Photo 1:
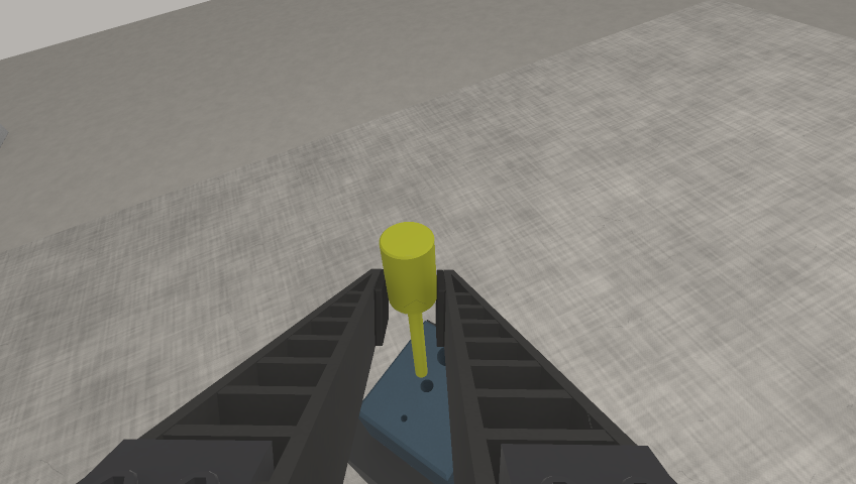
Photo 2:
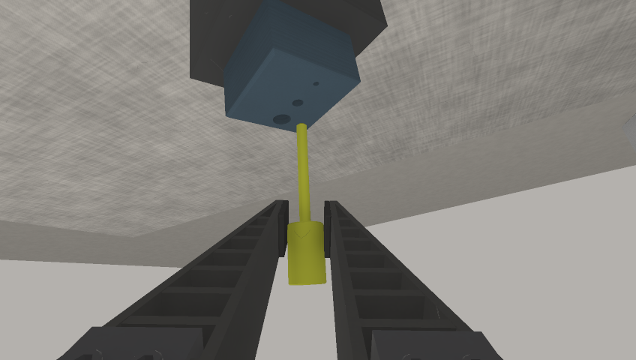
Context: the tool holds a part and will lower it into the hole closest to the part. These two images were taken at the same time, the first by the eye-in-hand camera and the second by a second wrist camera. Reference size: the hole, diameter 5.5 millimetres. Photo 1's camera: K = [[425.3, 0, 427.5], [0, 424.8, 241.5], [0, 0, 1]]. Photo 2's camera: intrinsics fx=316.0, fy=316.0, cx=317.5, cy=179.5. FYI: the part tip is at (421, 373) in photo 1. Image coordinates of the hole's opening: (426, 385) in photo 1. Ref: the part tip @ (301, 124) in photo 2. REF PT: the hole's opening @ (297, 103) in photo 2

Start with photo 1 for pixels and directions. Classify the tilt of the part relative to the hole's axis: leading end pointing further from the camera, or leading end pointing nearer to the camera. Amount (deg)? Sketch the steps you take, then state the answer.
Leading end at (421, 373)
50 mm back along its center line: (412, 287)
If it were straight, that would be at (395, 298)
The difference has a component of 5.7 px further from the camera
At about 2.63 px/mm, that's 5.7 / 2.63 = 2.2 mm
Its tail end leans asin(2.2 / 50) = 3° that way, so its leading end points nearer to the camera
So: nearer, 3°
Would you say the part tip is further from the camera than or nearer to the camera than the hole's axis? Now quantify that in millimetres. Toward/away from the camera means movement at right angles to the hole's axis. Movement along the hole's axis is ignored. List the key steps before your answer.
Photo 1: leading end at (421, 373), hole at (426, 385)
Photo 2: leading end at (301, 124), hole at (297, 103)
Let g be the gap along the axis, d the offset away from photo 1's camera, and s the offset to the right in photo 1
s ≈ -0.3 mm
In photo 1 it looks 5.1 mm out along the axis: 0.43 g + 0.9 d = 5.1
In photo 2 it looks 9.9 mm out along the axis: 0.82 g + 0.55 d + 0.17 s = 9.9
Solving: g = 12.3 mm, d = -0.2 mm
So: nearer, 0.2 mm
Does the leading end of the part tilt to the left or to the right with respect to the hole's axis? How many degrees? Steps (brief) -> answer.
Leading end at (421, 373)
50 mm back along its center line: (412, 287)
If it were straight, that would be at (395, 298)
The difference has a component of 18.9 px to the right
At about 3.31 px/mm, that's 18.9 / 3.31 = 5.7 mm
Its tail end leans asin(5.7 / 50) = 7° that way, so its leading end points to the left
So: left, 7°
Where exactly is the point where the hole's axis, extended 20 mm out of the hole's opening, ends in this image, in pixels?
(419, 363)
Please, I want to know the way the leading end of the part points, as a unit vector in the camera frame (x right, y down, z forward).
[0.05, 0.73, 0.68]
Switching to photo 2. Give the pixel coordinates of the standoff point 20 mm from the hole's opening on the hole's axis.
(303, 139)
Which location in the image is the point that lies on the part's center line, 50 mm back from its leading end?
(305, 233)
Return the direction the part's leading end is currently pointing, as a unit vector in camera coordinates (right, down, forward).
[-0.05, -0.96, 0.29]
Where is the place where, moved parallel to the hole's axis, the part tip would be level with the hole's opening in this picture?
(298, 102)
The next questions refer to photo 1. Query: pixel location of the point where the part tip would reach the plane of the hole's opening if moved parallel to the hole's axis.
(426, 386)
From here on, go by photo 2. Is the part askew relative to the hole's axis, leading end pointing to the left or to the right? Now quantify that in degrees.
right, 6°
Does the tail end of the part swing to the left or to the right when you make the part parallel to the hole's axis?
right
